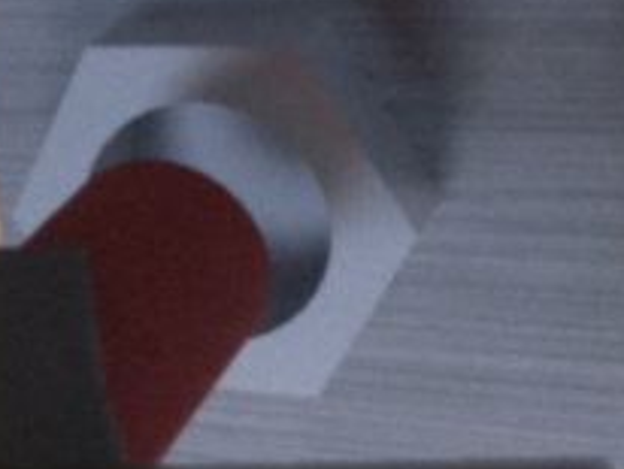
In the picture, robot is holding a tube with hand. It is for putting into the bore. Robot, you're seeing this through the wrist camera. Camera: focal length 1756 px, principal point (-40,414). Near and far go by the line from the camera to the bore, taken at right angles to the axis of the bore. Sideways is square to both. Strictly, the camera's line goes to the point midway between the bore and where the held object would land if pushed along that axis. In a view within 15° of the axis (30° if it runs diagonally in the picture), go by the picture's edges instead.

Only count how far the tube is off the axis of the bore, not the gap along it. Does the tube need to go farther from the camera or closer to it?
Farther from the camera, by 1 mm.
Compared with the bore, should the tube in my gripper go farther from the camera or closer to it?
It should go farther from the camera.
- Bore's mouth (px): (204,226)
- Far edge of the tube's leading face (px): (103,335)
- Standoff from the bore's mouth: 13 mm
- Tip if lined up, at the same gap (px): (161,277)
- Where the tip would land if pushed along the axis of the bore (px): (205,214)
